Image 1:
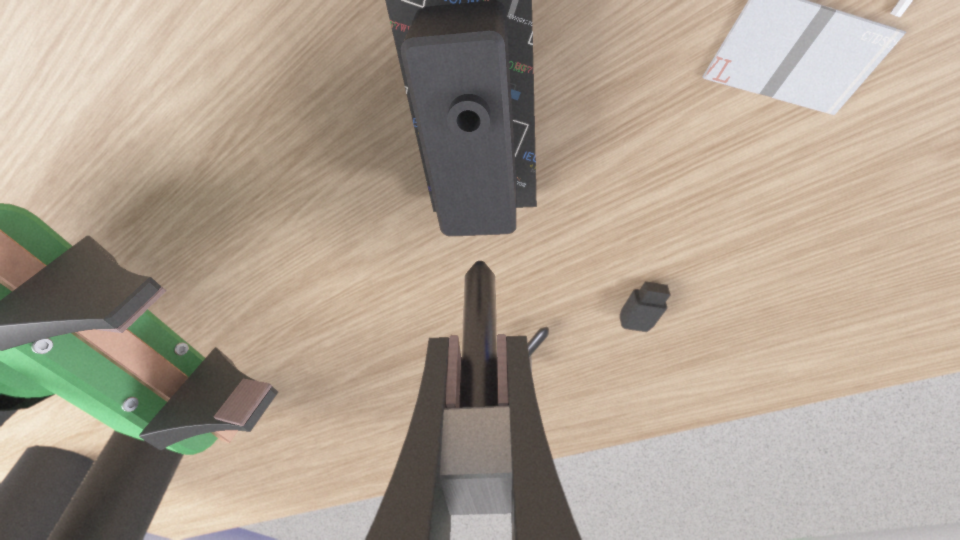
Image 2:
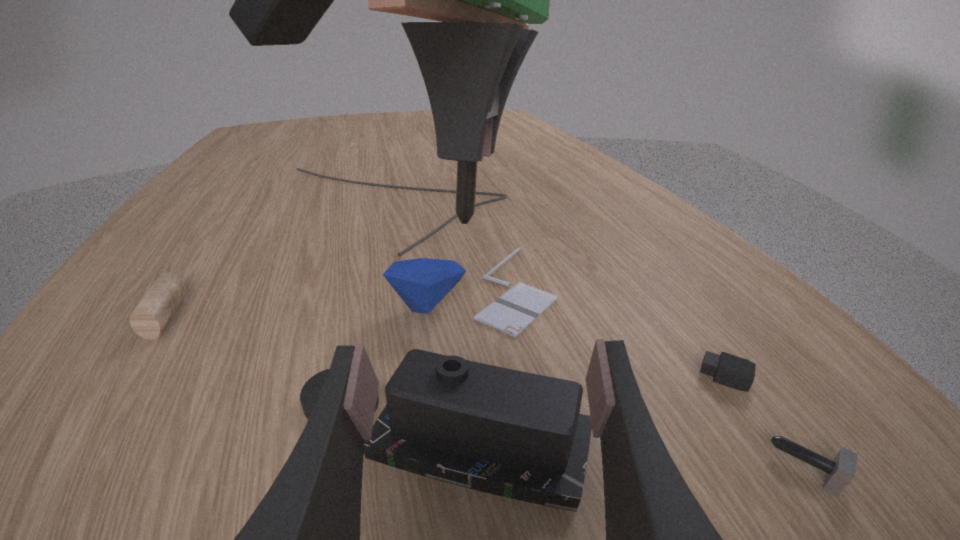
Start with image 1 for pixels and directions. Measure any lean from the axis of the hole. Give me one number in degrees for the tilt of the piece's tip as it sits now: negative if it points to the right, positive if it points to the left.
+3°
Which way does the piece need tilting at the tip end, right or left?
Right
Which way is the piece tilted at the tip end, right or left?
Left
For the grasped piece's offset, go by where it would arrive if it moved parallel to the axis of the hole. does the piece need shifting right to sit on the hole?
no
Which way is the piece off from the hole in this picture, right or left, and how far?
Right, 7.5 mm
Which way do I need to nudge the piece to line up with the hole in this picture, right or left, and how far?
Left, 7.5 mm
